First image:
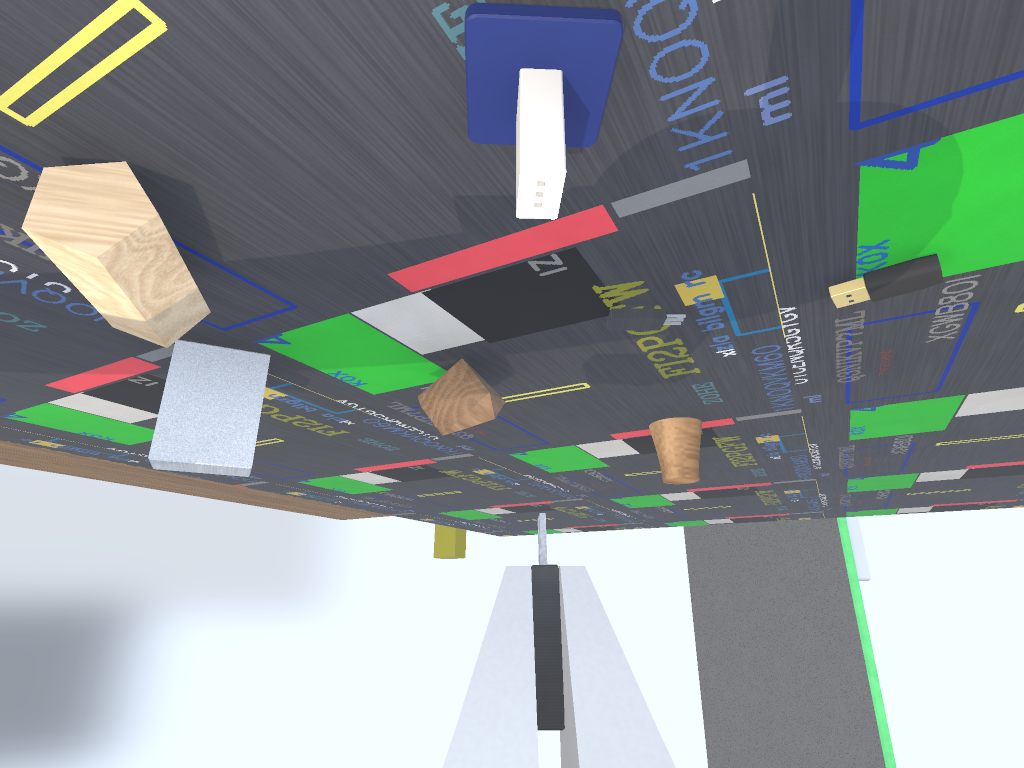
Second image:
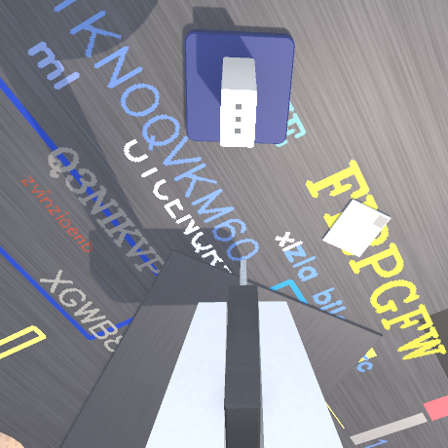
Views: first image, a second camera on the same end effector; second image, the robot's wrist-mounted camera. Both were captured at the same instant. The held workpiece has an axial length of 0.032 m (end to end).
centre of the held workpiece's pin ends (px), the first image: (541, 516)
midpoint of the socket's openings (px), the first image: (539, 195)
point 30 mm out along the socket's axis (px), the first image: (542, 316)
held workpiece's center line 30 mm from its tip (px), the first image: (547, 708)
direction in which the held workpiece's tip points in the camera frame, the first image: [-0.01, -0.93, 0.36]
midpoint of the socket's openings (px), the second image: (238, 119)
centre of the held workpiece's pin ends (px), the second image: (243, 278)
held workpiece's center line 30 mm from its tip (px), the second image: (242, 422)
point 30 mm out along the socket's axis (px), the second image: (238, 170)
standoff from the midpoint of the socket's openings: 70 mm
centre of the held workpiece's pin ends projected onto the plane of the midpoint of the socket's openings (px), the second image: (241, 119)
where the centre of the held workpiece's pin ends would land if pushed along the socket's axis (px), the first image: (536, 195)
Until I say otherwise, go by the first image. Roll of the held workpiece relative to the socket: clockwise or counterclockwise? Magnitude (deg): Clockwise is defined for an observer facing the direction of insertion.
counterclockwise, 3°
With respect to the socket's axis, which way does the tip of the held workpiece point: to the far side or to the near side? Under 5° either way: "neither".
neither
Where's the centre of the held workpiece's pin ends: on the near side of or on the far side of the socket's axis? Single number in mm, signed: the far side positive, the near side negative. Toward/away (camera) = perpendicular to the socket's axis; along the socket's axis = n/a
0
